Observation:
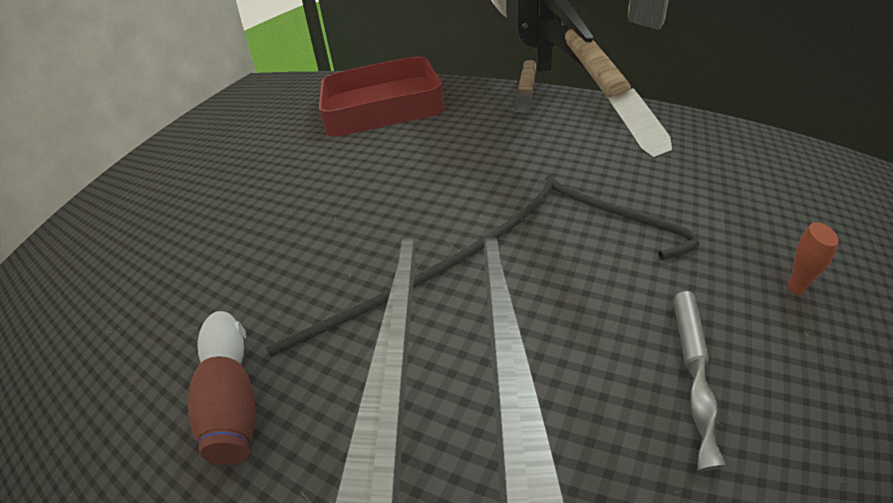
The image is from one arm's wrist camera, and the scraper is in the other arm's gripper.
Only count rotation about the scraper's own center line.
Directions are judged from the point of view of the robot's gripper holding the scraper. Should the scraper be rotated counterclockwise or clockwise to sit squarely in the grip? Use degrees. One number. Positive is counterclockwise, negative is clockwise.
20
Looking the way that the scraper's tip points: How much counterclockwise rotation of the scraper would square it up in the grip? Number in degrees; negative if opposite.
20
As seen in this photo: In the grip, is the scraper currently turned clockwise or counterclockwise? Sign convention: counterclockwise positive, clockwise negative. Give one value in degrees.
20
